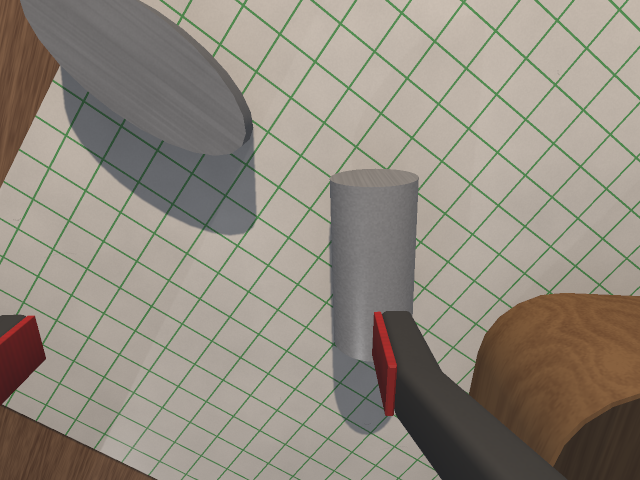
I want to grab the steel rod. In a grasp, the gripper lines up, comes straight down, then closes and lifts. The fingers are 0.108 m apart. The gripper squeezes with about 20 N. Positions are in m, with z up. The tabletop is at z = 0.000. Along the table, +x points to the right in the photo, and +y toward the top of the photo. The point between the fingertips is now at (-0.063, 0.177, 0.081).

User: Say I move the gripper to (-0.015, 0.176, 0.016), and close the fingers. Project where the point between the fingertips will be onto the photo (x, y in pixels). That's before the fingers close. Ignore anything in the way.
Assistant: (343, 261)

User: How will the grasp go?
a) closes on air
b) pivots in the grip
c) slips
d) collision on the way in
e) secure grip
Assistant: e

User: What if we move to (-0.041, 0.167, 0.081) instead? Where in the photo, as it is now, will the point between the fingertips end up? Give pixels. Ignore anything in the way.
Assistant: (275, 362)

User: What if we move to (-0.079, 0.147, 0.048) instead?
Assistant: (193, 354)
